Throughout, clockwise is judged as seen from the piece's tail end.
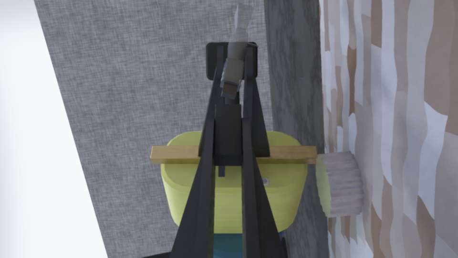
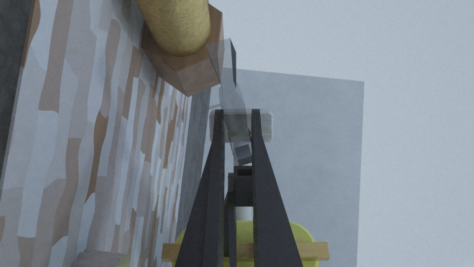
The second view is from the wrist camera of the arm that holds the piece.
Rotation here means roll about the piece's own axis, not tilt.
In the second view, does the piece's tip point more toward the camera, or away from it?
Away
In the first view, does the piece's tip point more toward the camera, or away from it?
Toward
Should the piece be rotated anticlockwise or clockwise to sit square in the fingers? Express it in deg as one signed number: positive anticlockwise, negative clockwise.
-14
